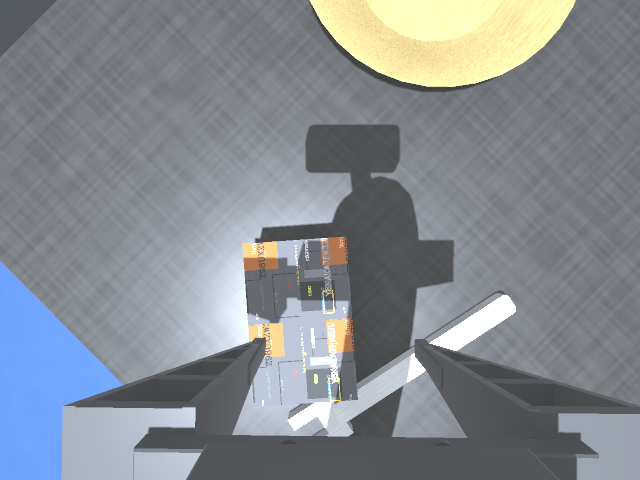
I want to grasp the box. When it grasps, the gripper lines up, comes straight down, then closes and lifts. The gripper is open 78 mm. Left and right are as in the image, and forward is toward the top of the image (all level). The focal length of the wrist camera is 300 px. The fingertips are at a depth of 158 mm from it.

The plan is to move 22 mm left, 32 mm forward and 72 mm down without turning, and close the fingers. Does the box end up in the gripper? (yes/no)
yes
